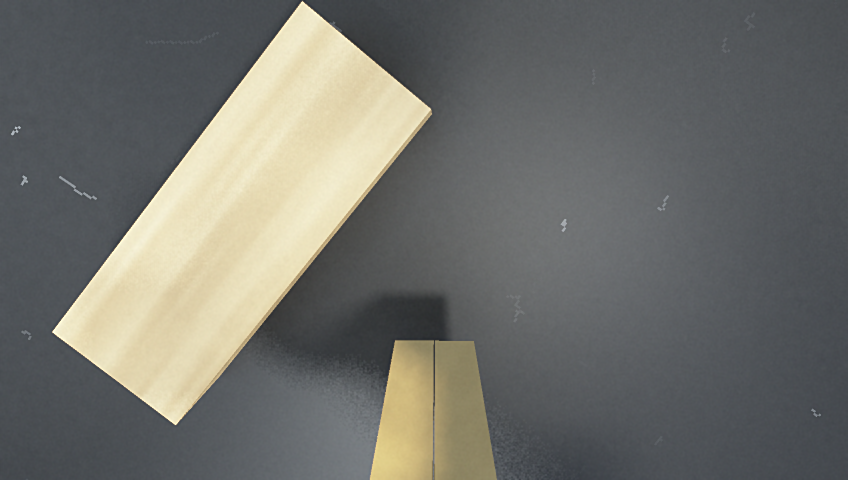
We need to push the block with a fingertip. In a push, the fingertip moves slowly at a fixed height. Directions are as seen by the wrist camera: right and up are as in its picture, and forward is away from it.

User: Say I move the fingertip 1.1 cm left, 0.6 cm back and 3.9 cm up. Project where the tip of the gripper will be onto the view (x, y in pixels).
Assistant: (361, 116)

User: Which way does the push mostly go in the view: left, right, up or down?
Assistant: up

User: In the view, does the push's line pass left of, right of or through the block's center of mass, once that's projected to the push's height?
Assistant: Right of it

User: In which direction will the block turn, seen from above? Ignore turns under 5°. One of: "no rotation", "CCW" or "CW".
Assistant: CCW
